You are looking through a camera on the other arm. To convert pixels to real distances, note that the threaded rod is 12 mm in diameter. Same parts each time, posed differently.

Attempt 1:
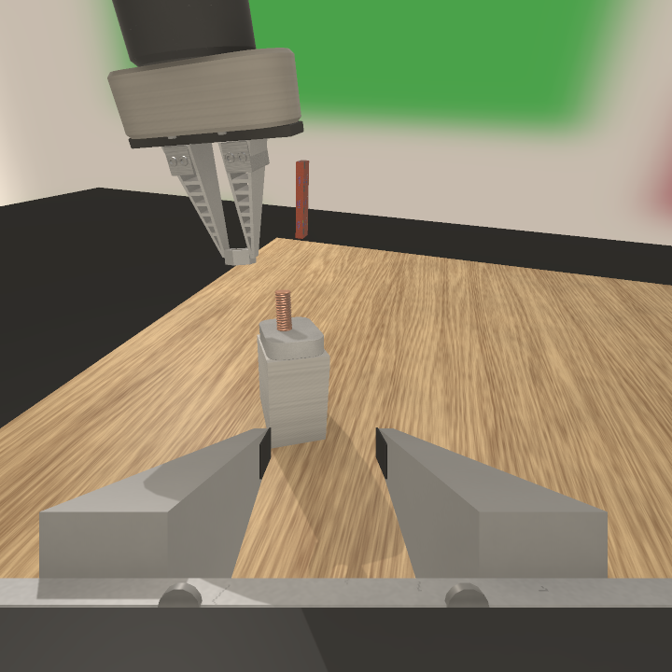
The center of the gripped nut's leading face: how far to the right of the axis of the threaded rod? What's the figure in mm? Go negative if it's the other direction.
-28.8

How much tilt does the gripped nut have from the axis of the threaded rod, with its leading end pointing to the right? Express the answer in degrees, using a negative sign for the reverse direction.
+1

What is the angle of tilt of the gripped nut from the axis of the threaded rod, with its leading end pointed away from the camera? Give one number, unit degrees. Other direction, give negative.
-1
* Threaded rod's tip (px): (282, 291)
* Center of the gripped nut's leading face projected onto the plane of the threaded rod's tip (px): (243, 290)

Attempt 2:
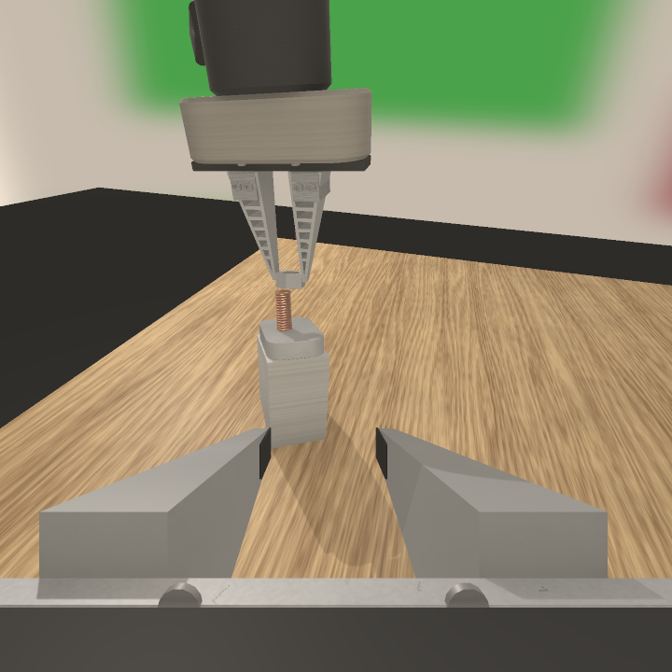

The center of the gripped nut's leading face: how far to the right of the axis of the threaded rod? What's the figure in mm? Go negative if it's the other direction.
+6.0

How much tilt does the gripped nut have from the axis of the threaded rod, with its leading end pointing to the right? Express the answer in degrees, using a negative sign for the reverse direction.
-2

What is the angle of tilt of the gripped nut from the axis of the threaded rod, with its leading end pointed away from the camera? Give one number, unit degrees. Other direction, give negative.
0
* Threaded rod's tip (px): (282, 291)
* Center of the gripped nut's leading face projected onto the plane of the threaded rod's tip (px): (290, 290)

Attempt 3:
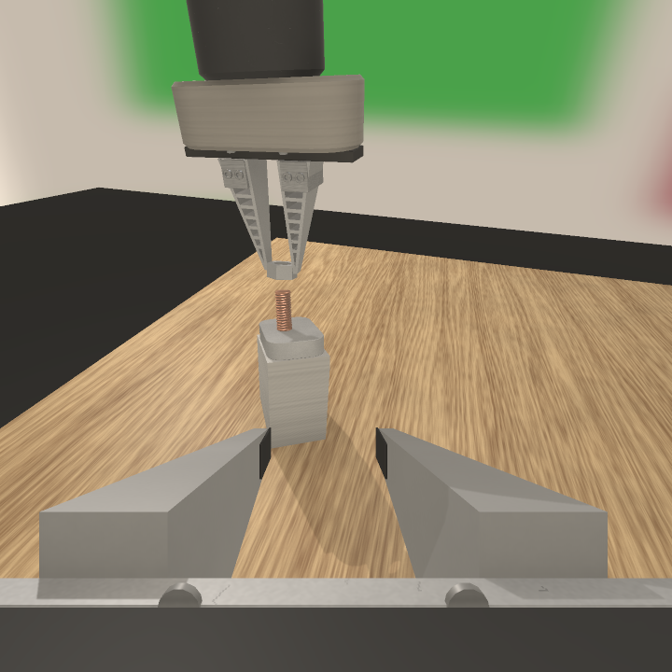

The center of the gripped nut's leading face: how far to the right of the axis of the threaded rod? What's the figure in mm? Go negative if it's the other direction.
+0.2

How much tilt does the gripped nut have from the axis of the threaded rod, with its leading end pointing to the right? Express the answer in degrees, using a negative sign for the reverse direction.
-4

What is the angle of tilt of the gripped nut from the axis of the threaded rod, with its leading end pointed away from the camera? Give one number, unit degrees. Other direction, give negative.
+2
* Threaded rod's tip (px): (282, 291)
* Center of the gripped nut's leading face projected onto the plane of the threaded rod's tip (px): (282, 291)

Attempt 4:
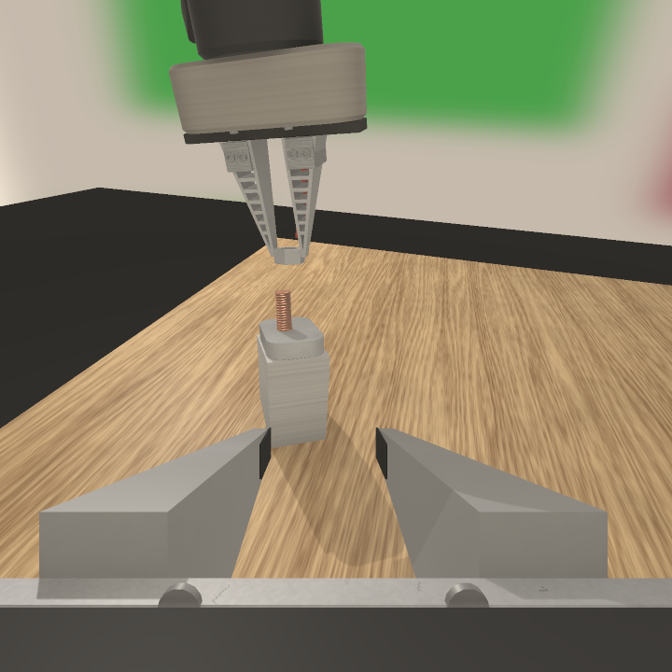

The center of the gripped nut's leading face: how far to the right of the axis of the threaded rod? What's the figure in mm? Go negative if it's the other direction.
+6.0

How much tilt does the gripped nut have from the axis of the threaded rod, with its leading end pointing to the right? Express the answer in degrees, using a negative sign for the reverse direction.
-1

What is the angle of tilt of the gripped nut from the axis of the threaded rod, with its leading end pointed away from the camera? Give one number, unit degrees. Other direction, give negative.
0
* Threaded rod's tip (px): (282, 291)
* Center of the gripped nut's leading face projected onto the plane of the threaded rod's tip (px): (290, 291)

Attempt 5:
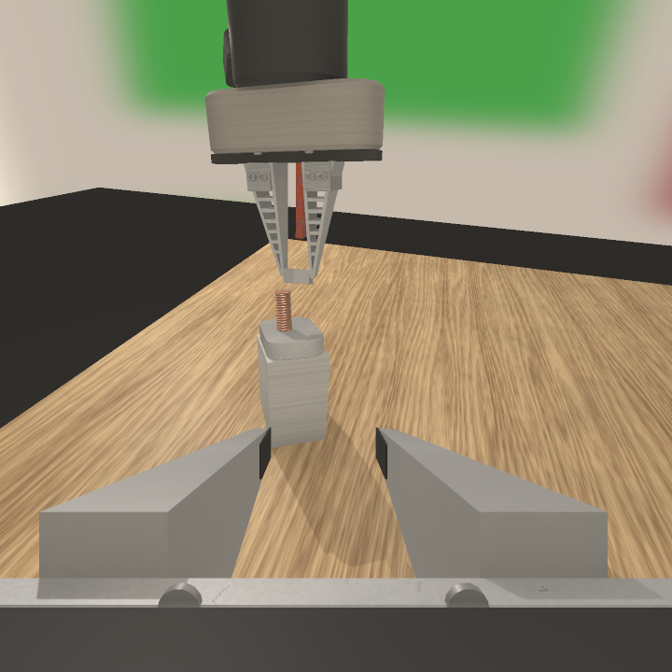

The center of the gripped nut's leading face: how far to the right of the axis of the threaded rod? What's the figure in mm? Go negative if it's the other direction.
+11.5

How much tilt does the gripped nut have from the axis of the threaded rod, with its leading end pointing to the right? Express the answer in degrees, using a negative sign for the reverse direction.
-6

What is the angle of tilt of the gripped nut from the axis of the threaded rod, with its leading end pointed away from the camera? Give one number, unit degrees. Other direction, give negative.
-9
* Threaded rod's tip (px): (282, 291)
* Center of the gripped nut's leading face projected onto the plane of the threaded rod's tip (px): (298, 291)

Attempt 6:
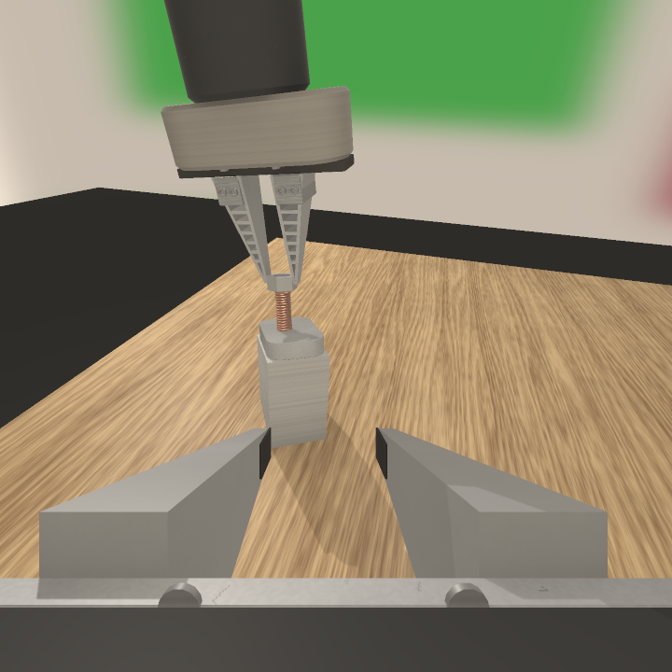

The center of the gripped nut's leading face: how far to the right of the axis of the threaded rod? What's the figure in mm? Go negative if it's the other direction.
0.0

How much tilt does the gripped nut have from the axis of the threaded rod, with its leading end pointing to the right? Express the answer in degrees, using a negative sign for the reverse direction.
0

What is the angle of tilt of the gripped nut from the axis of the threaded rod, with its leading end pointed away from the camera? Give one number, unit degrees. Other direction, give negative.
0
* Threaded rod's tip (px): (282, 291)
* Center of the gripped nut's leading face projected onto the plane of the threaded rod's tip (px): (282, 291)
